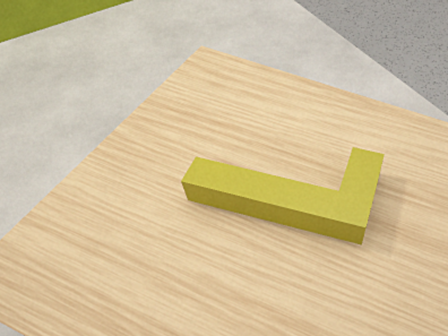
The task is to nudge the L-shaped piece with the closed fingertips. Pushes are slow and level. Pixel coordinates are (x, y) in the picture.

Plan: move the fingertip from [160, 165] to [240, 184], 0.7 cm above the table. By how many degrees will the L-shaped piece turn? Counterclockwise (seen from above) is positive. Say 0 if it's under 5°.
0
